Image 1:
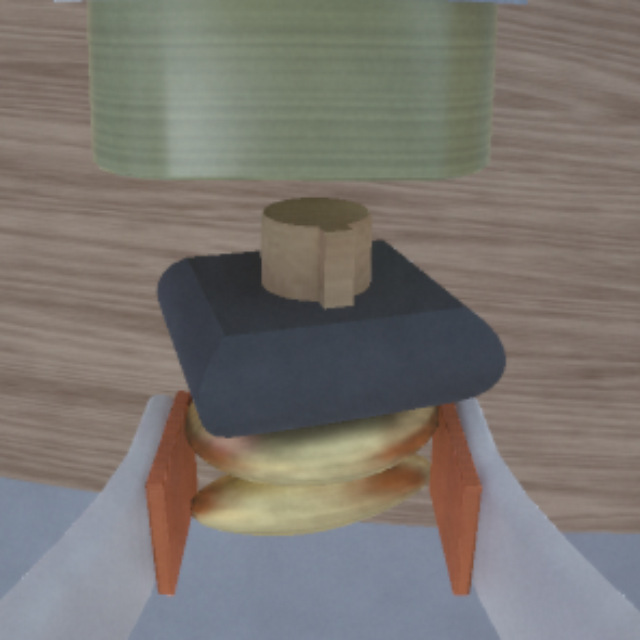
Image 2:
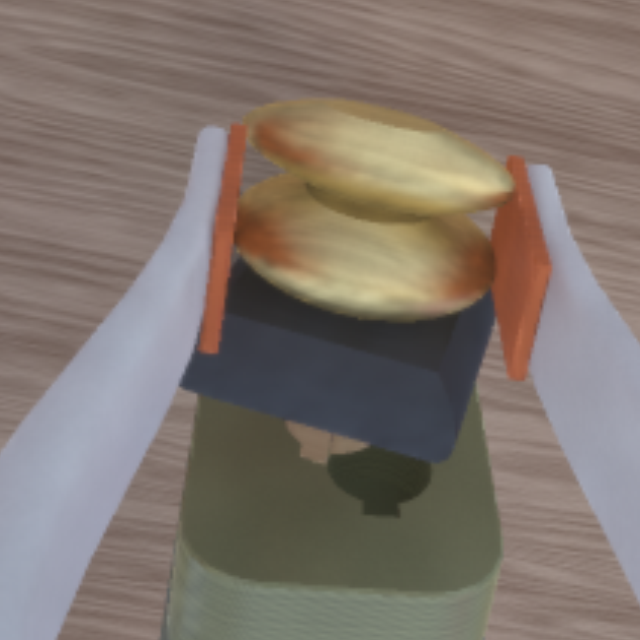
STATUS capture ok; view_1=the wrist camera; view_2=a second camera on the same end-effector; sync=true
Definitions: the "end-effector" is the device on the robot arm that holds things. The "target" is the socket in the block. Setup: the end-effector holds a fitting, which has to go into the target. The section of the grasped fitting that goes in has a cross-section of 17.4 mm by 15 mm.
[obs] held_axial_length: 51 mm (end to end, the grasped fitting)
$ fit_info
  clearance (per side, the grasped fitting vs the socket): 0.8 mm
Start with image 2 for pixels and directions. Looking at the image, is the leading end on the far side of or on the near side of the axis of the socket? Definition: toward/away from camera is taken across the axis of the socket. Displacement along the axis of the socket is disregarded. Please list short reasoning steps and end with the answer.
Image 2: leading end at (332, 420), socket at (379, 465)
Image 1: leading end at (316, 211), socket at (253, 136)
Let g be the gap along the axis, d the offset away from image 2's camera, and s the offset to the right in image 2
s ≈ -8.2 mm
In image 2 it looks 4.9 mm out along the axis: 0.77 g + 0.64 d + 0.02 s = 4.9
In image 1 it looks 10.0 mm out along the axis: 0.98 g - 0.19 d + 0.01 s = 10.0
Solving: g = 9.6 mm, d = -3.6 mm
=> Near side

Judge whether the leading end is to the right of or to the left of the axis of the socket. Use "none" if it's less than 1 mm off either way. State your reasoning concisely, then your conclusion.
Leading end at (332, 420), socket at (379, 465)
Gap along the axis ≈ 9.6 mm
Pushed straight in, it lands at (324, 472)
Its miss has a component of 53.1 px left
Scale that way ≈ 6.47 px/mm
Offset = 53.1 / 6.47 = 8.2 mm
=> Left

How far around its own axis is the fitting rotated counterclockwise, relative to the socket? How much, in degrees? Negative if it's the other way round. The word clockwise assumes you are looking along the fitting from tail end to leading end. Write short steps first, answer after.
Across its leading end, its midline runs from (288, 408) to (377, 433)
Matched to the socket, that would run from (285, 417) to (379, 424)
So it's rolled about 17° clockwise
=> -17

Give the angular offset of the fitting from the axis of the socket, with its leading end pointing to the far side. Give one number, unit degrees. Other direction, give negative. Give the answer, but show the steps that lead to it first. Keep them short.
Leading end at (332, 420)
50 mm back along its center line: (382, 122)
If it were straight, that would be at (382, 122)
The difference has a component of 0.0 px to the near side
At about 3.16 px/mm, that's 0.0 / 3.16 = 0.0 mm
Its tail end leans asin(0.0 / 50) = 0° that way
=> 0
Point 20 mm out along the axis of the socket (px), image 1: (254, 277)
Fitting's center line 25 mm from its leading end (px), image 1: (315, 378)
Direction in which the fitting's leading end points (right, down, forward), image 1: [0.02, -0.95, -0.30]
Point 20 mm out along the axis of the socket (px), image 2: (399, 358)
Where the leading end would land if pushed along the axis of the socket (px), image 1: (317, 140)
